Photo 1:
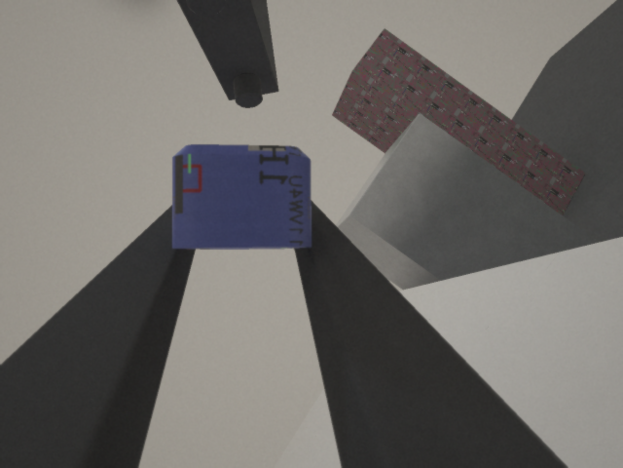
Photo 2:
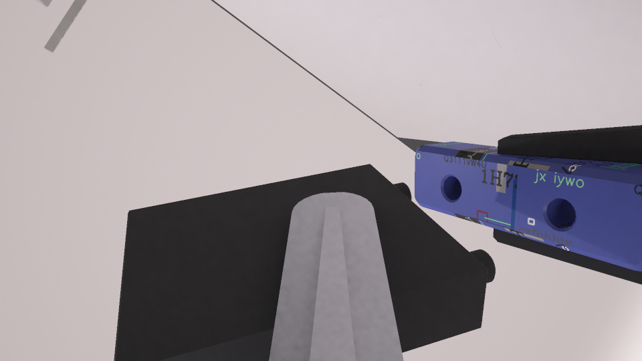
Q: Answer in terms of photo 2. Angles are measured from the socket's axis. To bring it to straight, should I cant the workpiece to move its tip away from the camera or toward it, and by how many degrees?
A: Tip away from the camera, 14.6°
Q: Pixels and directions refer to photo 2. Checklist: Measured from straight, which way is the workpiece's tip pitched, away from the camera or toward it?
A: The tip is pitched 14.6° toward the camera.
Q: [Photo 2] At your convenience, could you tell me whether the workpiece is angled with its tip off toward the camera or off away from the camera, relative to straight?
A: Toward
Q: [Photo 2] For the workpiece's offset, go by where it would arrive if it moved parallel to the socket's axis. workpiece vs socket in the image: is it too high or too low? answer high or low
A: low
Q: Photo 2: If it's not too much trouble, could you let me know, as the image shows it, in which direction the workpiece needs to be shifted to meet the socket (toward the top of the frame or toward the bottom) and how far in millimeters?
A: Toward the top of the frame, 3.1 mm
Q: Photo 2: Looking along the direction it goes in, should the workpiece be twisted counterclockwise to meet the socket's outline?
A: Yes.
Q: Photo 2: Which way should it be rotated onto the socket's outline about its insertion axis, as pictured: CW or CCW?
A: CCW
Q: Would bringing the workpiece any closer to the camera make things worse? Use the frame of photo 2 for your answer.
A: Yes
